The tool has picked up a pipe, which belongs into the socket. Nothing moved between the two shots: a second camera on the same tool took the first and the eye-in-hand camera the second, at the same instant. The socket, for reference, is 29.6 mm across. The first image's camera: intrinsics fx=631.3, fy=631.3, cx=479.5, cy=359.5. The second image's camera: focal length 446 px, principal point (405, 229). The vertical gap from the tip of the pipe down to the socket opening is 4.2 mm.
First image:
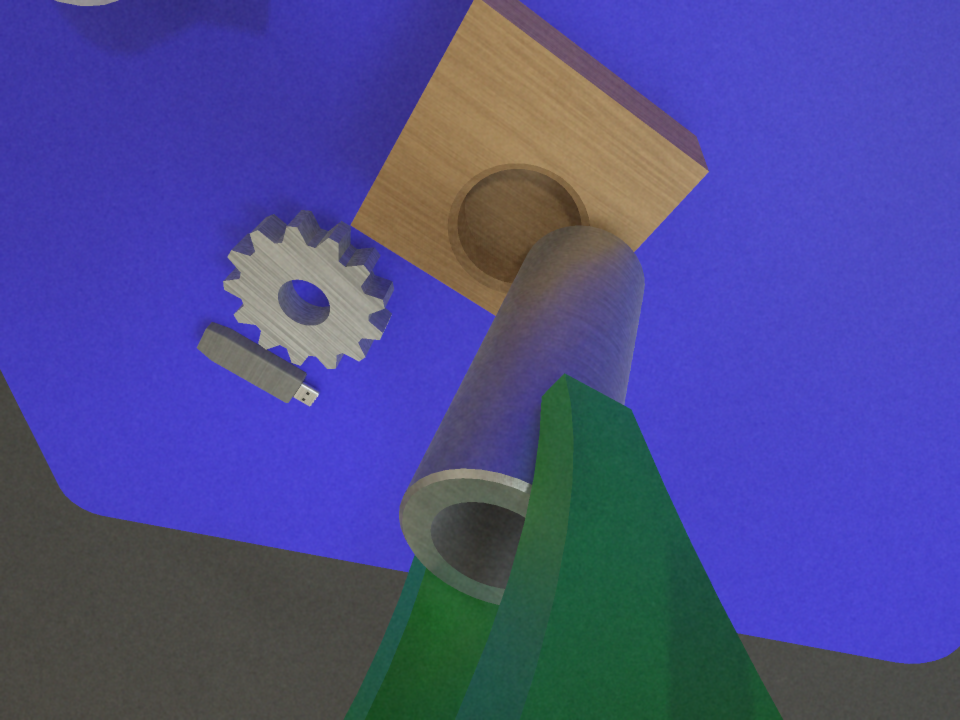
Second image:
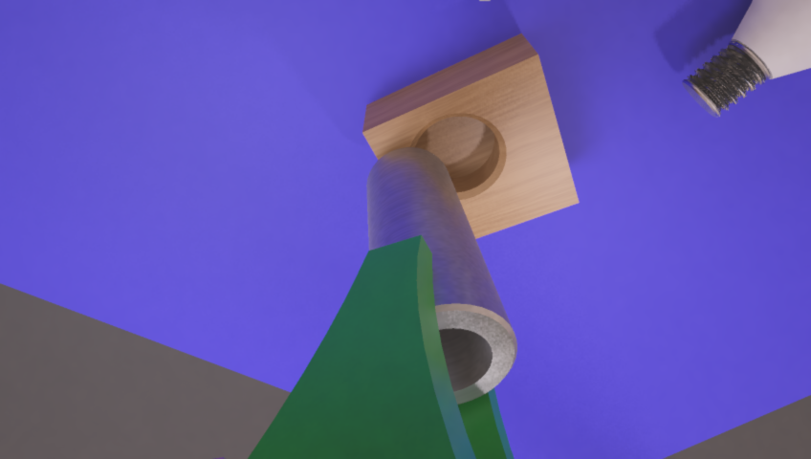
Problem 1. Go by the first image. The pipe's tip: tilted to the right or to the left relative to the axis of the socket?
Right
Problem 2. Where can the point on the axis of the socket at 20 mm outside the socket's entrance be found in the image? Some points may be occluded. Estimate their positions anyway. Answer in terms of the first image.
(507, 275)
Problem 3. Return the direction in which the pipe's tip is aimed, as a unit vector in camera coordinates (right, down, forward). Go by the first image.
[0.29, -0.57, 0.77]
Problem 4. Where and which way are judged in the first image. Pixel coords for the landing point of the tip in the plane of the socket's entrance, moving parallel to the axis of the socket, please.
(582, 274)
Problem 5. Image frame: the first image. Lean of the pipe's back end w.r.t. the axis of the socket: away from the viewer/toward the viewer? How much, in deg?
0°
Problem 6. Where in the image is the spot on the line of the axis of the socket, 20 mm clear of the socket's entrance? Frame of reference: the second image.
(463, 191)
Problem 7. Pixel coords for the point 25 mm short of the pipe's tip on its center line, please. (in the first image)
(561, 341)
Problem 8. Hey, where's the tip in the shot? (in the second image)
(408, 186)
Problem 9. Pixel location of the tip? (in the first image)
(581, 282)
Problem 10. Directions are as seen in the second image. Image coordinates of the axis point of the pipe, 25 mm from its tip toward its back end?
(416, 224)
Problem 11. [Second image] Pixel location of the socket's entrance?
(457, 159)
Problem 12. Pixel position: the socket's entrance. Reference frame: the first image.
(517, 233)
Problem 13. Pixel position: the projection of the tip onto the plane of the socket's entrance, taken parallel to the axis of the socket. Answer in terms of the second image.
(408, 180)
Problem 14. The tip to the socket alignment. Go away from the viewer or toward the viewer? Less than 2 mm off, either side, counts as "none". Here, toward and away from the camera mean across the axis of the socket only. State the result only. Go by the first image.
Toward
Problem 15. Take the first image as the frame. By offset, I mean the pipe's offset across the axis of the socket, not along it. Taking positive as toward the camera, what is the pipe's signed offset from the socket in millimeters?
-8.5 mm
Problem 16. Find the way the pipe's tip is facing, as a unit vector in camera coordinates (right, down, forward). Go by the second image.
[-0.09, -0.53, 0.85]
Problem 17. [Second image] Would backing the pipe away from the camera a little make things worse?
Yes
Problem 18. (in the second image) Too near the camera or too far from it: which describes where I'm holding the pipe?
Too far from it.
